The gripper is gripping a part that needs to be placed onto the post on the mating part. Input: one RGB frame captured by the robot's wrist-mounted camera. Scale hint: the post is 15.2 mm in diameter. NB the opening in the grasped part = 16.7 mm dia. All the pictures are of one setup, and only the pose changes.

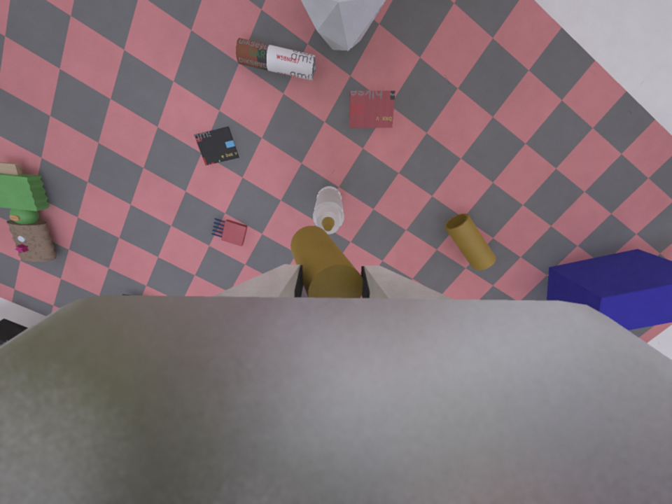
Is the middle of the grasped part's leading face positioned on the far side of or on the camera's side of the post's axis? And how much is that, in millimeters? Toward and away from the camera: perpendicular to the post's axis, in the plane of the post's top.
5.8 mm to the far side

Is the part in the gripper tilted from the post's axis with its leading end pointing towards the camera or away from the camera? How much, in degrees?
2° away
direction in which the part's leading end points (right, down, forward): [-0.27, -0.36, 0.89]

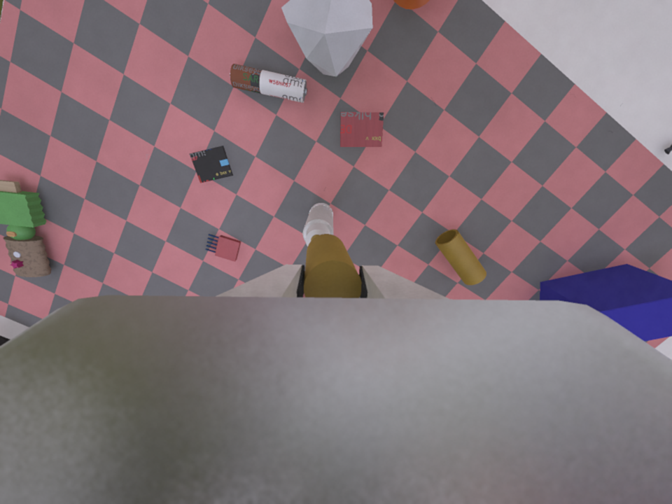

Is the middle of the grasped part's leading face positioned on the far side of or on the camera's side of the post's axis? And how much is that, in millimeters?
0.7 mm to the camera's side

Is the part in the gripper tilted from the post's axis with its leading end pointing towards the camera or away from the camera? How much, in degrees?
6° away
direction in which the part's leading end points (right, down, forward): [-0.07, -0.25, 0.97]

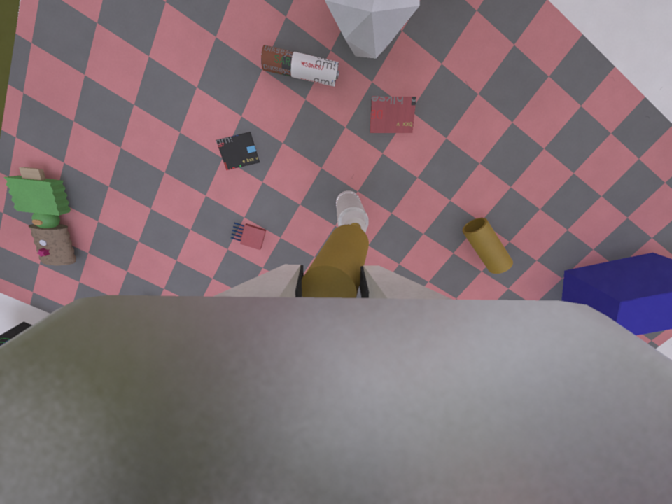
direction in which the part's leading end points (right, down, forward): [0.21, -0.38, 0.90]
